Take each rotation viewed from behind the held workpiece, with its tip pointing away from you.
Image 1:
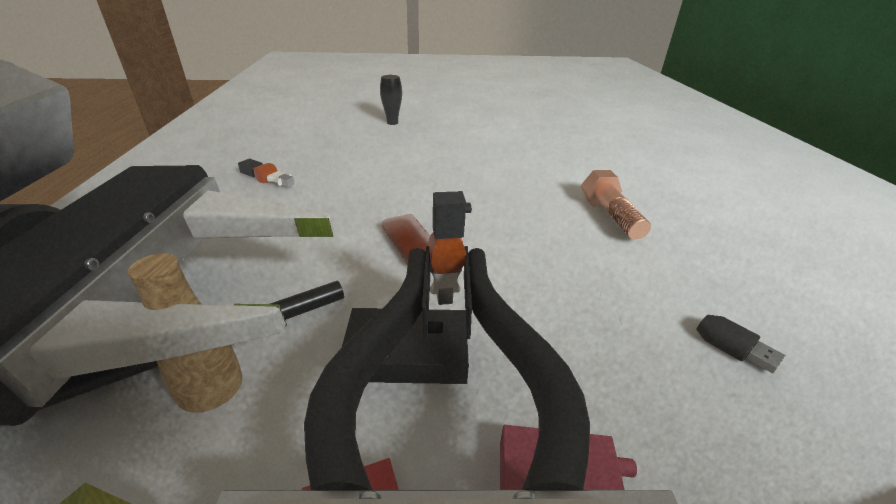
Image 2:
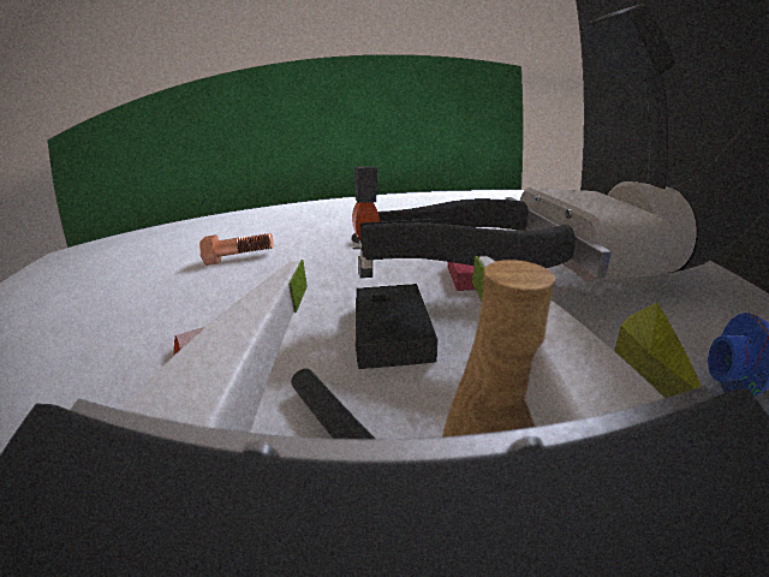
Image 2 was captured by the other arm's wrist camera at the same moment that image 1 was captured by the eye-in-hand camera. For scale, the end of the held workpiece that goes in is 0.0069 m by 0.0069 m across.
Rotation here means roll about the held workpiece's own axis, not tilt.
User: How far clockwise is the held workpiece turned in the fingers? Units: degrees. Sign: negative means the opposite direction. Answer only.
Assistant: -8.3
